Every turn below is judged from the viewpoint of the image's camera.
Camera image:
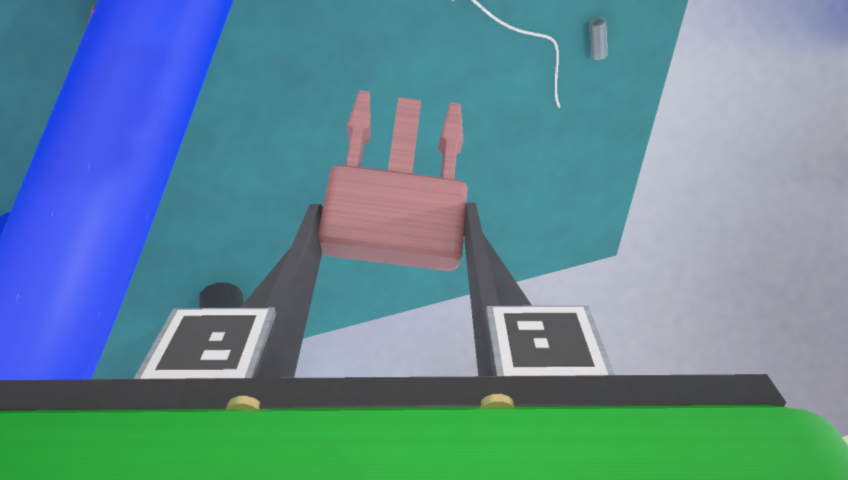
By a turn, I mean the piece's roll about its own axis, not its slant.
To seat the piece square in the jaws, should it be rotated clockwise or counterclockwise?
Counterclockwise

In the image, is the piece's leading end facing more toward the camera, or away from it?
Away
